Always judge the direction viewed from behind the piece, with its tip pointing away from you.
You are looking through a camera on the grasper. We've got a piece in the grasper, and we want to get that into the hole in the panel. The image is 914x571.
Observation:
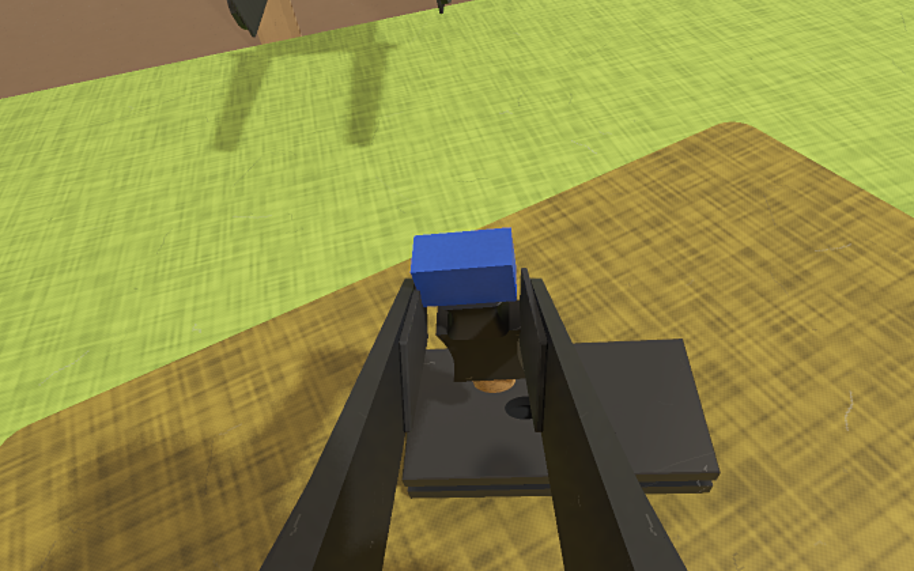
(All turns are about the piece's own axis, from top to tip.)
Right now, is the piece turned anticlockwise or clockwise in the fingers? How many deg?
1.0° clockwise

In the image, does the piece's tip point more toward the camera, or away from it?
Away
